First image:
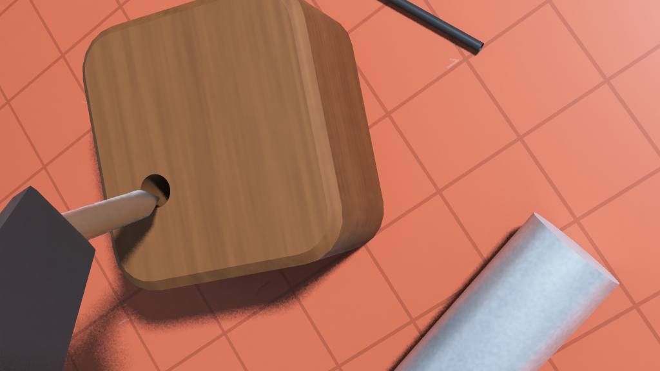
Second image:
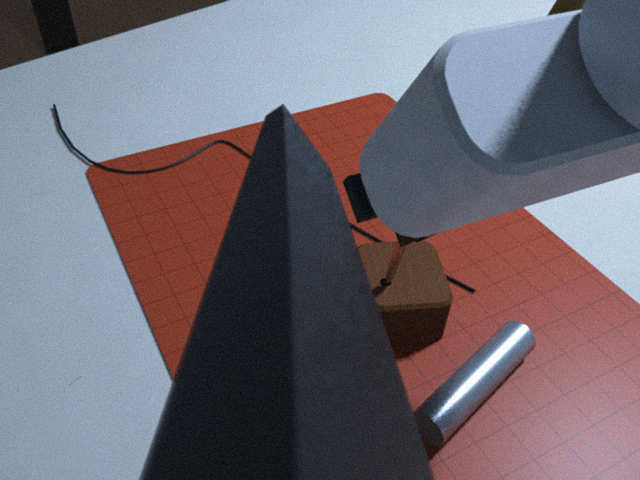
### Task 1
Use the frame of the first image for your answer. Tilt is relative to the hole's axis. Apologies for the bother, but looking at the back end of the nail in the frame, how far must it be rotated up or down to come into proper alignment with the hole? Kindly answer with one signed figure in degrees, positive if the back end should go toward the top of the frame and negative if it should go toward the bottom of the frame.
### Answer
+7°
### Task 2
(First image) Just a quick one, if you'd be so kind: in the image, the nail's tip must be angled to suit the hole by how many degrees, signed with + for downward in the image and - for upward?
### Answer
+7°
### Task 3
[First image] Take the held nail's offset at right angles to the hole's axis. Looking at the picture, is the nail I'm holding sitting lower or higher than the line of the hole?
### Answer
lower
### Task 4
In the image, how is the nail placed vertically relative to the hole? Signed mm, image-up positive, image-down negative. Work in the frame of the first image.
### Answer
-1.3 mm
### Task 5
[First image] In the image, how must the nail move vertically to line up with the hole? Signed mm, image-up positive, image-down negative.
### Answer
+1.3 mm
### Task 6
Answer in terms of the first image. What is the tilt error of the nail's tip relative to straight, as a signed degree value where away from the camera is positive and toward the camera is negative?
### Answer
+7°
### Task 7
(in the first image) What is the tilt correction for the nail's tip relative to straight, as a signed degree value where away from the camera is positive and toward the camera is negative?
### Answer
-7°
